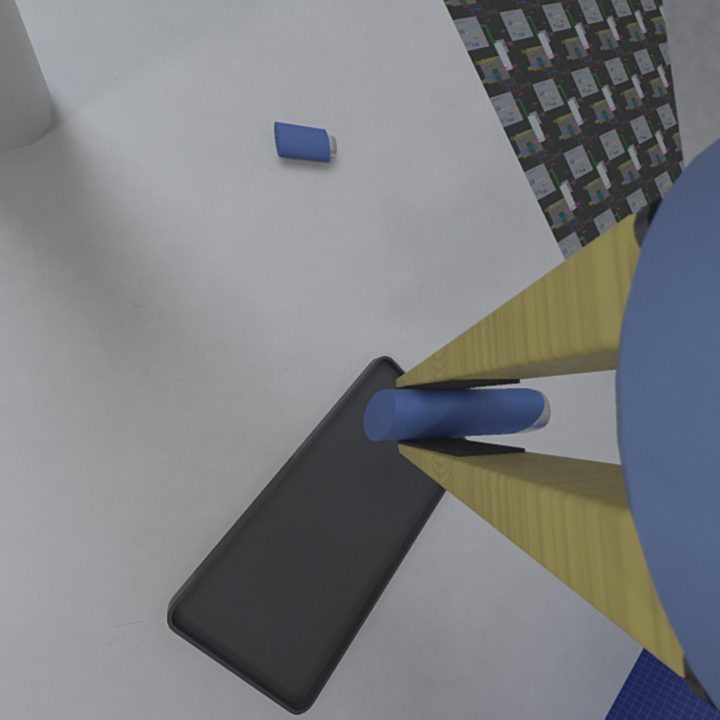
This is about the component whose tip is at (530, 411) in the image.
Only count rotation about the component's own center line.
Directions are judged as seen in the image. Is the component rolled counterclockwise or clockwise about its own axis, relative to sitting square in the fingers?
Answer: Counterclockwise
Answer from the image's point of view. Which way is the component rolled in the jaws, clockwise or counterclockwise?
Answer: Counterclockwise
